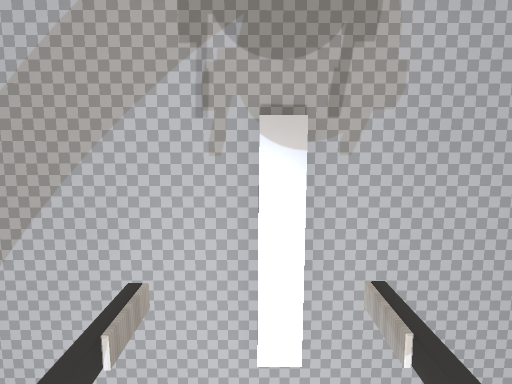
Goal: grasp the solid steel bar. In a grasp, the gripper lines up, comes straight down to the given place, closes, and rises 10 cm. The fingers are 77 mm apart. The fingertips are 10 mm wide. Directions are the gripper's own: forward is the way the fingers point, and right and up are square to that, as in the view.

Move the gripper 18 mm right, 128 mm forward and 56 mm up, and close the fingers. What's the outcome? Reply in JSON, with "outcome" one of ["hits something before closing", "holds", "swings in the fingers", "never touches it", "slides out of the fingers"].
{"outcome": "swings in the fingers"}

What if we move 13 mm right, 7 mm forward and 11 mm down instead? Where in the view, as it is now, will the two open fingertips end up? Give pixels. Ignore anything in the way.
(190, 314) and (390, 312)

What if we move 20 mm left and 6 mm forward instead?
(100, 289) and (305, 287)
